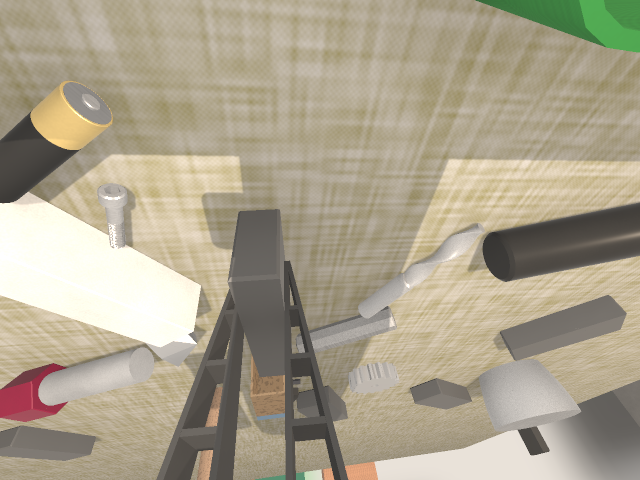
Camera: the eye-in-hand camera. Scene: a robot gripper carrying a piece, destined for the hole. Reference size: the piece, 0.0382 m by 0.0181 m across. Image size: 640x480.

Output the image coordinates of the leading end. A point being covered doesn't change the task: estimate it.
(276, 343)

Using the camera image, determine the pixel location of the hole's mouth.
(267, 360)

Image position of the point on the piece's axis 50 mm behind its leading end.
(267, 295)

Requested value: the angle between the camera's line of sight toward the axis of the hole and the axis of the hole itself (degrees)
21.3°

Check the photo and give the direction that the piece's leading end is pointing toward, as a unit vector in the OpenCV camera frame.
[0.00, 0.72, 0.70]

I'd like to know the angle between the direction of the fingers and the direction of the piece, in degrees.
90.0°

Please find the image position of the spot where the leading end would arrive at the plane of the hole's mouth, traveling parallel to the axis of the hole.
(277, 360)

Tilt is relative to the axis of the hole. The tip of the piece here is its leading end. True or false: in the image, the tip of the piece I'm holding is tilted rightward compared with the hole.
True

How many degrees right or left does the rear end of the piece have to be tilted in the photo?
3.1° right.

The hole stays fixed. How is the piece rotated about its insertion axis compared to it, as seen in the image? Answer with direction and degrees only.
clockwise 2.4 degrees

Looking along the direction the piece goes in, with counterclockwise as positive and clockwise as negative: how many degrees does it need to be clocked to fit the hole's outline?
2.4°

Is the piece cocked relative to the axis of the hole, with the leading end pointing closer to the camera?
Yes

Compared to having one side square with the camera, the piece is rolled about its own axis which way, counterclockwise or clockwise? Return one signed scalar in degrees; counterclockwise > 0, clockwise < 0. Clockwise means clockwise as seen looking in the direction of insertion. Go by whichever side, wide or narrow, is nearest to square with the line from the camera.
-10.7

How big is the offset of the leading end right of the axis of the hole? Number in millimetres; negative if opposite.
7

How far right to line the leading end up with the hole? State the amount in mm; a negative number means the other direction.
-7
